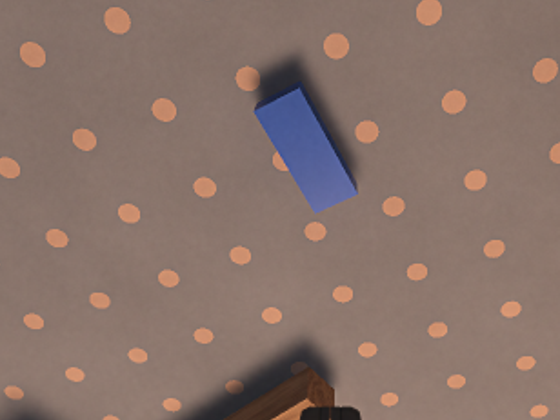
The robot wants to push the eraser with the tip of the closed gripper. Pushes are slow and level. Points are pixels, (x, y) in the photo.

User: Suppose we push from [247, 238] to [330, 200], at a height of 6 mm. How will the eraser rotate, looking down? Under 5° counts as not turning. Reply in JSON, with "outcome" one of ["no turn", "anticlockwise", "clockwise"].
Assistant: {"outcome": "anticlockwise"}

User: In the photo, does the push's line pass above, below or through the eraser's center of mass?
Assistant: Below it

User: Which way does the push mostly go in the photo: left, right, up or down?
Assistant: right
